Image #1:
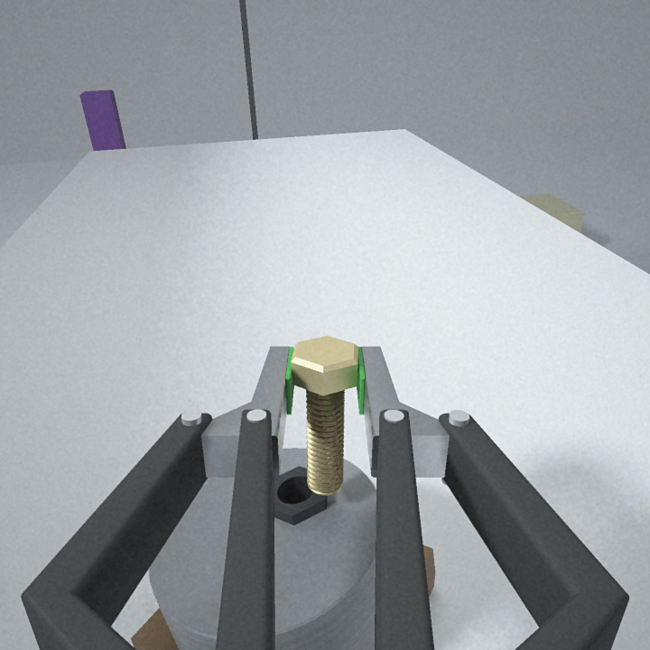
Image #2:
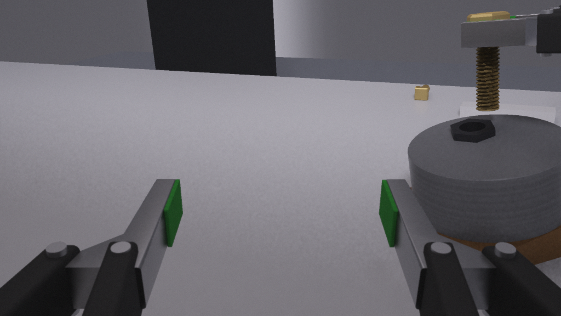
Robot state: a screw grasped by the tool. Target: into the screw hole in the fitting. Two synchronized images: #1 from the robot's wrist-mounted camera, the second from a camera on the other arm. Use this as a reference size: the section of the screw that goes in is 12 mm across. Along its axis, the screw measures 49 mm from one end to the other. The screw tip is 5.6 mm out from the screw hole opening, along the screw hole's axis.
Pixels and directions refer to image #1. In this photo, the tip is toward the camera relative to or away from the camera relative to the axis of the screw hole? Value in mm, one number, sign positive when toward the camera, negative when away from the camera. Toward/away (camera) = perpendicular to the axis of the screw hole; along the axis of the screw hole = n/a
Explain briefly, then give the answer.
Image #1: tip at x=325, y=483, screw hole at x=295, y=489
Image #2: tip at x=487, y=109, screw hole at x=472, y=126
Let g be the gap along the axis, d the offset away from image #1's camera, and s the offset to the right in image #1
s ≈ 10.0 mm
In image #1 it looks -0.7 mm out along the axis: 0.75 g + 0.66 d - 0.02 s = -0.7
In image #2 it looks 8.1 mm across the axis (right is positive): -0.99 d + 0.13 s = 8.1
Solving: g = 5.4 mm, d = -6.9 mm
So: 6.9

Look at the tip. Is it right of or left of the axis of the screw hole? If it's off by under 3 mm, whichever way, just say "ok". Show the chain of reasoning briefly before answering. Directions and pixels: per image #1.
Tip at x=325, y=483, screw hole at x=295, y=489
Gap along the axis ≈ 5.6 mm
Pushed straight in, it lands at x=328, y=496
Its miss has a component of 29.9 px right
Scale that way ≈ 2.98 px/mm
Offset = 29.9 / 2.98 = 10.0 mm
So: right

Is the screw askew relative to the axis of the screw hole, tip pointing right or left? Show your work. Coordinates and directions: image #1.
Tip at x=325, y=483
30 mm back along its center line: x=325, y=406
If it were straight, that would be at x=308, y=408
The difference has a component of 16.5 px right
At about 3.3 px/mm, that's 16.5 / 3.3 = 5.0 mm
Its rear end leans asin(5.0 / 30) = 10° that way, so its tip points left
So: left
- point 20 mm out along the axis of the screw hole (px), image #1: x=284, y=443
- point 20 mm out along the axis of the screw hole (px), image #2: x=470, y=90
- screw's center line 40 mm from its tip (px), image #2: x=487, y=32
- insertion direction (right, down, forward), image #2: [0.20, 0.90, 0.40]
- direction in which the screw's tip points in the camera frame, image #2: [0.11, 0.96, 0.27]
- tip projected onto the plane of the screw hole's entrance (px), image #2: x=488, y=118
